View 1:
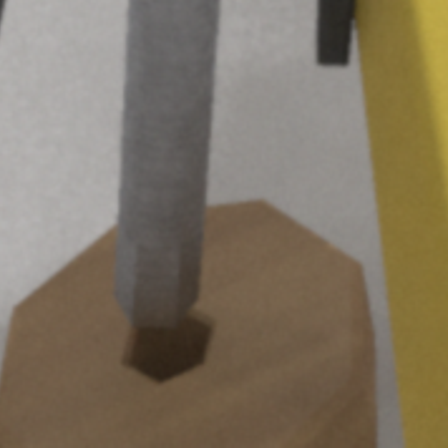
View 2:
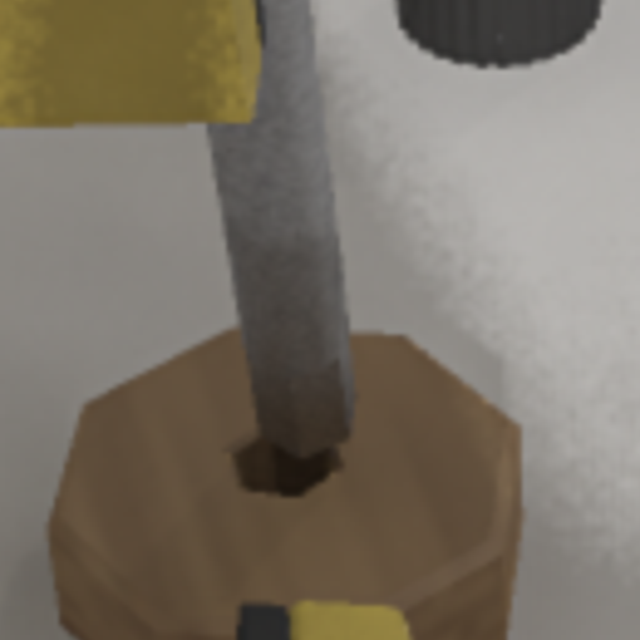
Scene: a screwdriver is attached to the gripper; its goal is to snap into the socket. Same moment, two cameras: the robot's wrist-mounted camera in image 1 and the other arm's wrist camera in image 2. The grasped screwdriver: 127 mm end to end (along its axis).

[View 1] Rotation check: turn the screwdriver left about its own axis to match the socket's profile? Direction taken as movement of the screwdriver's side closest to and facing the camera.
no
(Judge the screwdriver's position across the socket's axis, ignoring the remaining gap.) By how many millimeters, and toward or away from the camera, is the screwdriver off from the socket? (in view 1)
2 mm away from the camera.
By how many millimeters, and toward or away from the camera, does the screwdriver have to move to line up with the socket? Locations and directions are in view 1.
2 mm toward the camera.
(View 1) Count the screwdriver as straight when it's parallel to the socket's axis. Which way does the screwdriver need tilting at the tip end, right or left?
Right
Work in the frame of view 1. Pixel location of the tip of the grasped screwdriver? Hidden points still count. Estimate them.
[156, 301]
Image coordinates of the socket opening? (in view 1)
[169, 342]
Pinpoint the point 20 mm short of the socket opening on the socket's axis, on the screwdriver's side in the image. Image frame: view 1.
[127, 171]
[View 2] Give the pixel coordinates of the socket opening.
[284, 457]
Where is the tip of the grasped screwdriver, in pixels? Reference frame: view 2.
[308, 419]
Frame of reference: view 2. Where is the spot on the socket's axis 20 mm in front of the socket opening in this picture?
[265, 236]
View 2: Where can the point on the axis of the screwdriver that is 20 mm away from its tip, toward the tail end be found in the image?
[282, 240]
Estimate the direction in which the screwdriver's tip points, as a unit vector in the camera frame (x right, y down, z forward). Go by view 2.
[0.07, 0.61, 0.79]
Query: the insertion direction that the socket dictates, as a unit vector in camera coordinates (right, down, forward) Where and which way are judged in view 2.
[0.04, 0.76, 0.64]
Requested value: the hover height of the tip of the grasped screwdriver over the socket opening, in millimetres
3
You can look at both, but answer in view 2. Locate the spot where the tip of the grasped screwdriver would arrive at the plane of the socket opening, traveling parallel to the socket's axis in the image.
[310, 452]
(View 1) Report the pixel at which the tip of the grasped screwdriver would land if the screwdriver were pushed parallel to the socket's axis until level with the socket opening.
[162, 326]
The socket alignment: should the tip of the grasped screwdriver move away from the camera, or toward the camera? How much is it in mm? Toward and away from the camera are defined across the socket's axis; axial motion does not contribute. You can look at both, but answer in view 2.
0 mm
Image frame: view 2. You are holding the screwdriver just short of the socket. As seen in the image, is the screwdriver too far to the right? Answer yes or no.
Yes
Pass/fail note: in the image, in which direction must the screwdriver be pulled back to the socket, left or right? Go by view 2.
Left
